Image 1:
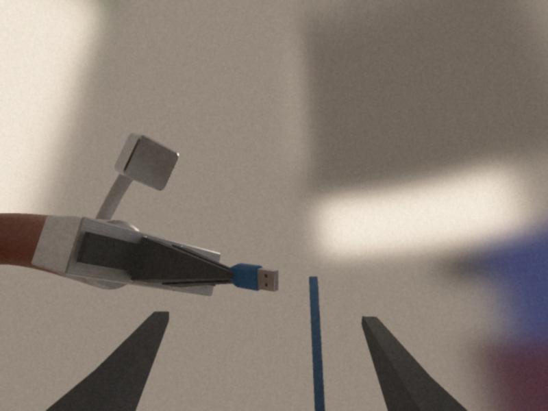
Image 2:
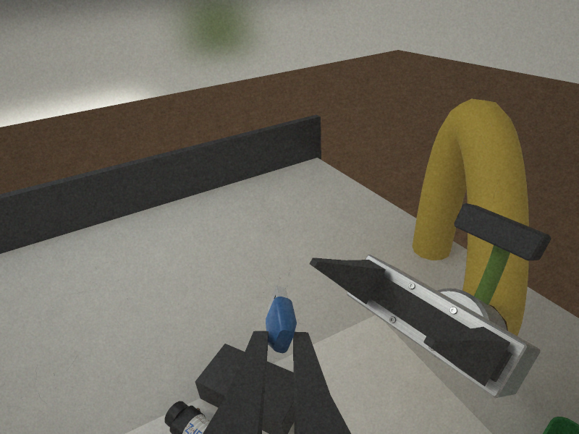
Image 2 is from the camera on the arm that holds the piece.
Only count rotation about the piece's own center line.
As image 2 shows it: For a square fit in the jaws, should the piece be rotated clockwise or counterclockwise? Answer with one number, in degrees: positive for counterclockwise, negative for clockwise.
+19
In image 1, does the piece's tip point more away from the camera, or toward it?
Toward
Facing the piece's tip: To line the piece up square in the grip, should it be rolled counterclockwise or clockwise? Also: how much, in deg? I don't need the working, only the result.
Clockwise, 19°
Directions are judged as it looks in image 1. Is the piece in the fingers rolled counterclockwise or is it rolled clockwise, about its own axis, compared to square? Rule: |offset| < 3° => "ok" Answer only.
Counterclockwise
